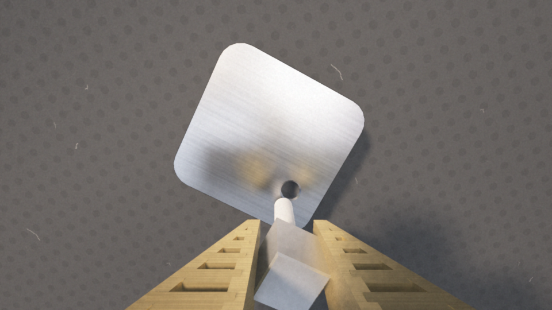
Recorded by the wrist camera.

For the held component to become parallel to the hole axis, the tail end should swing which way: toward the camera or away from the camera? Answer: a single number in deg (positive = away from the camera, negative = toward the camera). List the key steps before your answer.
Tip at [283, 206]
30 mm back along its center line: [287, 252]
If it were straight, that would be at [286, 248]
The difference has a component of 4.2 px away from the camera
At about 3.11 px/mm, that's 4.2 / 3.11 = 1.4 mm
Its tail end leans asin(1.4 / 30) = 3° that way, so its tip points toward the camera
=> -3
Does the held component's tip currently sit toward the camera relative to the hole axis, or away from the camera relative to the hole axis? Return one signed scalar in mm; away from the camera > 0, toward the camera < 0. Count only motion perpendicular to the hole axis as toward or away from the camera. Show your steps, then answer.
Tip at [283, 206], hole at [290, 190]
Gap along the axis ≈ 1.3 mm
Pushed straight in, it lands at [283, 204]
Its miss has a component of 13.2 px away from the camera
Scale that way ≈ 2.21 px/mm
Offset = 13.2 / 2.21 = 6.0 mm
=> +6.0
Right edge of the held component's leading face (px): [292, 205]
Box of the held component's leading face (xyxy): [274, 197, 292, 214]
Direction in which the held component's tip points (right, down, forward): [-0.01, -0.23, 0.97]
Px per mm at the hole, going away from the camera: 2.2
